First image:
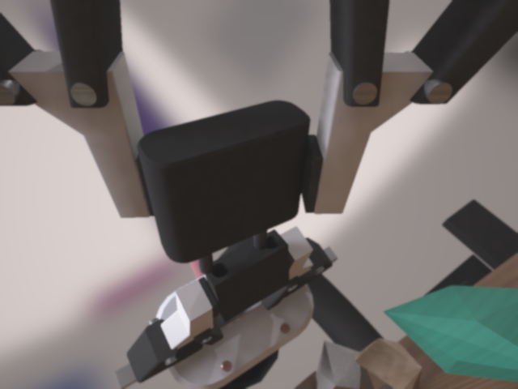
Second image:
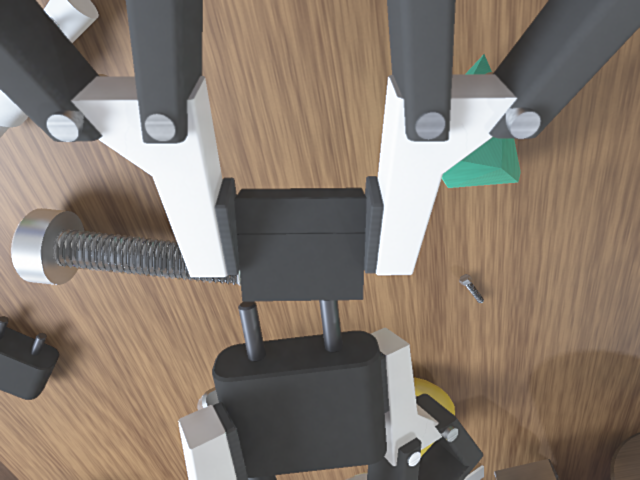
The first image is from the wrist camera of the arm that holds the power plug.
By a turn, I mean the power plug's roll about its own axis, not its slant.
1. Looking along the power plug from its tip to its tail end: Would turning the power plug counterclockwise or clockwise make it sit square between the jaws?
counterclockwise
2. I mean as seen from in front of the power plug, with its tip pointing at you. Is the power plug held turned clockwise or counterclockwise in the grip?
clockwise
